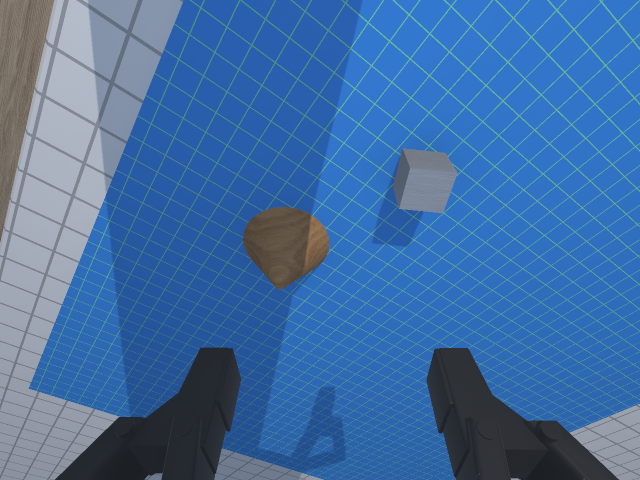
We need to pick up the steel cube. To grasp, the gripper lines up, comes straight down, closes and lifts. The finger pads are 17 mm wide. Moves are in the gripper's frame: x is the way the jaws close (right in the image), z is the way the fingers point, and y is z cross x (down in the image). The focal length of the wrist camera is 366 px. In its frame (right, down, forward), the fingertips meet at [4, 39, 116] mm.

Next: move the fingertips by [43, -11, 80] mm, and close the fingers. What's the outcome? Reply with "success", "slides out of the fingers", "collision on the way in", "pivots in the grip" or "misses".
success

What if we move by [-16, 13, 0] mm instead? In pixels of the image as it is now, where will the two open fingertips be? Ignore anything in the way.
[195, 386] and [374, 387]

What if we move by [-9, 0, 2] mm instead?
[211, 359] and [401, 360]

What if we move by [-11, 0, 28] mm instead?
[224, 300] and [385, 300]

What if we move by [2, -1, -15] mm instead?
[234, 406] and [450, 408]
